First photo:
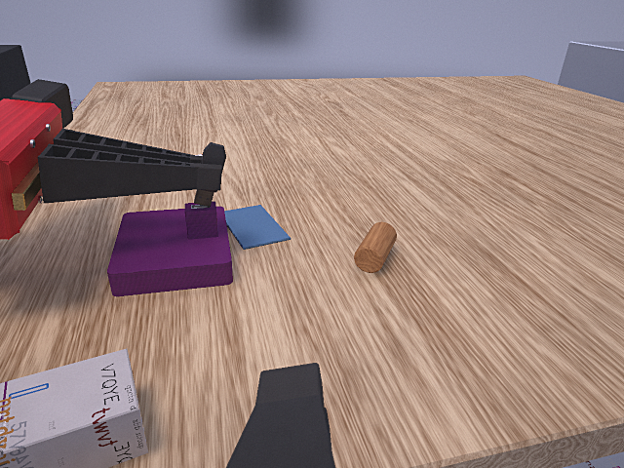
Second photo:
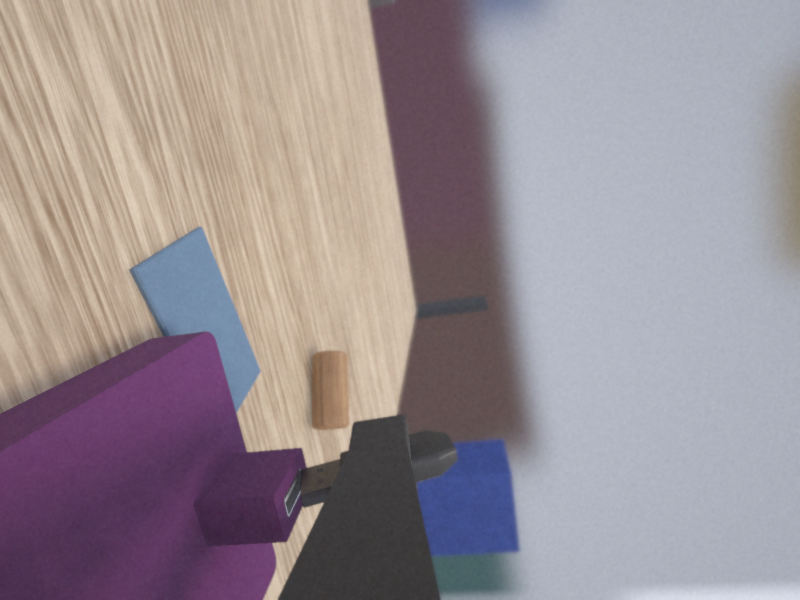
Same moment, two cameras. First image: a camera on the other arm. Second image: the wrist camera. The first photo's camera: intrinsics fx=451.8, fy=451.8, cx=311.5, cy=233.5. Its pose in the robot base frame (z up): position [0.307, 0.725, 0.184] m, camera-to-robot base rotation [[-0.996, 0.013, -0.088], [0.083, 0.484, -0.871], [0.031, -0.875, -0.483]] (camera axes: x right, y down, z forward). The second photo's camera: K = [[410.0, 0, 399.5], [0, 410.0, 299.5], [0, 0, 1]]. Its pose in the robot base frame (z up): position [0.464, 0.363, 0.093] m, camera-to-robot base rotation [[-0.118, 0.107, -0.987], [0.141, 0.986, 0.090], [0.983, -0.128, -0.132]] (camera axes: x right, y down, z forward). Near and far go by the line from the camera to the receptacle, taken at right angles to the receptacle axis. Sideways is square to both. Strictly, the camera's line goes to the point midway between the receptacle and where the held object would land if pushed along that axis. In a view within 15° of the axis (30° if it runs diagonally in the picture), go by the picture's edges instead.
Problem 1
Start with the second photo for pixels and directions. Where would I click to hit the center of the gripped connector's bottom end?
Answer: [302, 487]
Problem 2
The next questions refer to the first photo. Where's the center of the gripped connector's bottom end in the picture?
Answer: [202, 203]
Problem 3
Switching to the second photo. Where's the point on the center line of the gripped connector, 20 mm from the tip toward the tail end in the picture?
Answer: [370, 469]
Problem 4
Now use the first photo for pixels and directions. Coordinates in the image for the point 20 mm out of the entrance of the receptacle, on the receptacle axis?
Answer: [198, 180]
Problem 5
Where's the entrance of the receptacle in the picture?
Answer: [200, 206]
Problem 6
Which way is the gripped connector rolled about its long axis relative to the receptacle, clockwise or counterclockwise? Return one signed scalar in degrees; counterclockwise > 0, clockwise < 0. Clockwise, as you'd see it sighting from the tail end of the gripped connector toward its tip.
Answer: 0
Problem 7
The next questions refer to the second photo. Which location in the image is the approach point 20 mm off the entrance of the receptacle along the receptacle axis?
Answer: [362, 486]
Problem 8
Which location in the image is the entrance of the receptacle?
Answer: [294, 491]
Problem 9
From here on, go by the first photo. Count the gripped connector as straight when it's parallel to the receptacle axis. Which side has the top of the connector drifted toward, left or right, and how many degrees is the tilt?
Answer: Right, 18°
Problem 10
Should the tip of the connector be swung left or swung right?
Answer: It should be swung right.
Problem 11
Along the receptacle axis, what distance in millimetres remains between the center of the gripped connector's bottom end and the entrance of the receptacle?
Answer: 1.9 mm
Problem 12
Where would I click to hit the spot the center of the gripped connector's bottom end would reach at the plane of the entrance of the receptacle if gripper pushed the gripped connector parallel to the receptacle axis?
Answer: [202, 206]
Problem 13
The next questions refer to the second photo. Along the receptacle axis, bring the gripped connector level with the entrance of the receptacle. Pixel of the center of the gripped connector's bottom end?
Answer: [295, 488]
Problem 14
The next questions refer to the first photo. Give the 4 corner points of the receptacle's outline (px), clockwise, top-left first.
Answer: [191, 205], [209, 204], [209, 207], [191, 208]
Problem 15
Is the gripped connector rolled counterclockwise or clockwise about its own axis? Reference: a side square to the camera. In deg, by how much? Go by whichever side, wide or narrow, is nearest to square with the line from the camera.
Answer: Unclear from this view: somewhere between 2° counterclockwise and 30° counterclockwise. I'd look again from closer, or from another side.
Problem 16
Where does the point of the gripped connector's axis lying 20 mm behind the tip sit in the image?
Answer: [208, 178]
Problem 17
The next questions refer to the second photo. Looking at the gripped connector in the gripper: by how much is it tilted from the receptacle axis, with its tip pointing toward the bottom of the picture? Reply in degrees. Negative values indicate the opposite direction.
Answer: 11
